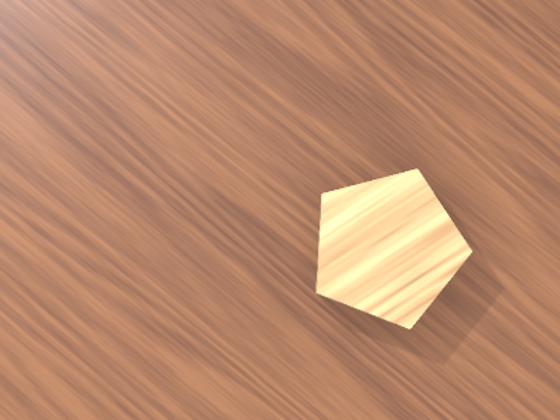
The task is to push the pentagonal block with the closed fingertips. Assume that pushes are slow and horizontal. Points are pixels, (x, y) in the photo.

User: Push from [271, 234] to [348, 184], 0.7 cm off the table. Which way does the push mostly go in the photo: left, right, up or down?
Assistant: right

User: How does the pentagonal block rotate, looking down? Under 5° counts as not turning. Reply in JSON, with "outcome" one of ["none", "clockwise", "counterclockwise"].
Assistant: {"outcome": "clockwise"}
